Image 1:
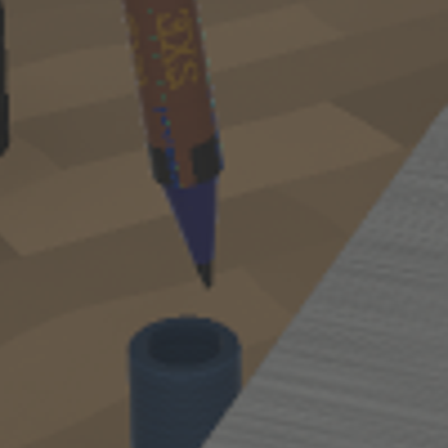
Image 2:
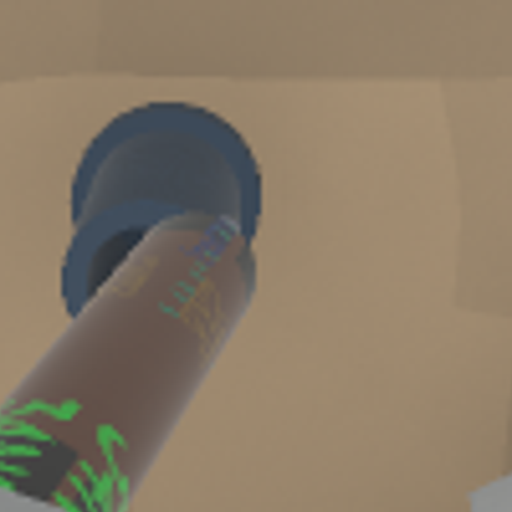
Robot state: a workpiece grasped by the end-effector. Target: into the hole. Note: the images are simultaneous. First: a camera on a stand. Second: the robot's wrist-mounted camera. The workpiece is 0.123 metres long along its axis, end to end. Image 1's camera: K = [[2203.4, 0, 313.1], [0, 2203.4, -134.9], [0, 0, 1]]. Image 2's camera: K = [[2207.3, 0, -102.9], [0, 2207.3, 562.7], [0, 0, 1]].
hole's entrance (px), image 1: (184, 344)
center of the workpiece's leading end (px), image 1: (208, 287)
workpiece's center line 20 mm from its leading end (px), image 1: (187, 164)
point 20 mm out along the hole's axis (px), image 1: (181, 216)
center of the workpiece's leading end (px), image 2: (232, 222)
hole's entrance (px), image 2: (145, 284)
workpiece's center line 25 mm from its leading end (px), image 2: (181, 292)
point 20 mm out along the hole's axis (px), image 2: (127, 354)
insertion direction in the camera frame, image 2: [0.17, -0.41, 0.89]
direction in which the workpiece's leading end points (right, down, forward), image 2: [0.30, -0.36, 0.88]
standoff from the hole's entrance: 3.2 mm
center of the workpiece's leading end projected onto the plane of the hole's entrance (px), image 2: (233, 212)
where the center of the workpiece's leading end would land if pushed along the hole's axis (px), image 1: (208, 306)
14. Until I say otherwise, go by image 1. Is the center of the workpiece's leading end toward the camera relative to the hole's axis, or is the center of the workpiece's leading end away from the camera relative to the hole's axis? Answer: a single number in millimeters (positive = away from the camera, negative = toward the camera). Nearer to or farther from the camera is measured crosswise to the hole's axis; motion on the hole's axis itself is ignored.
9.9
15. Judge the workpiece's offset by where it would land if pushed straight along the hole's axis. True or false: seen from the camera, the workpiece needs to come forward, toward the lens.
True
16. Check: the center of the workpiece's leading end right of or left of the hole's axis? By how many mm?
right, 3.6 mm
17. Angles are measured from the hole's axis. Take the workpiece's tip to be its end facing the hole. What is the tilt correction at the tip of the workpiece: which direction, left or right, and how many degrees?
Left, 7°
